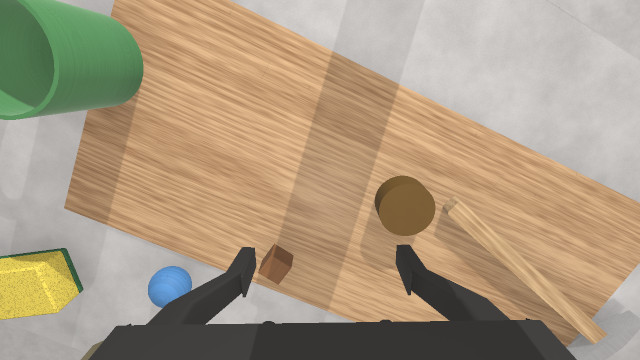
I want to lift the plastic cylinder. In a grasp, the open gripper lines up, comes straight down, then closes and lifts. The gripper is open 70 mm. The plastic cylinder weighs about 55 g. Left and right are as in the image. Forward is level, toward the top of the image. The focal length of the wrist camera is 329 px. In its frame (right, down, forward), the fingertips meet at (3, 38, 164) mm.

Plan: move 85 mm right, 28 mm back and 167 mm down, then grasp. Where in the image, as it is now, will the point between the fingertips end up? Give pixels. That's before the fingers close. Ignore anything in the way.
(408, 194)

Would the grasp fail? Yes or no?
No

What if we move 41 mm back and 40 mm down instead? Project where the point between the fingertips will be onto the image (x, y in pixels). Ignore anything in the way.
(324, 279)

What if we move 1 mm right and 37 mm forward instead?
(328, 185)

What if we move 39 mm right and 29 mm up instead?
(420, 293)

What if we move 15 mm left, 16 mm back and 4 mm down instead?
(297, 279)

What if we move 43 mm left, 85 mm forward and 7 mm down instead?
(230, 76)

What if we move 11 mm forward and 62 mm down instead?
(324, 192)

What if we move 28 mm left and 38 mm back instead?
(272, 318)

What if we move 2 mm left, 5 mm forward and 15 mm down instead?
(321, 233)
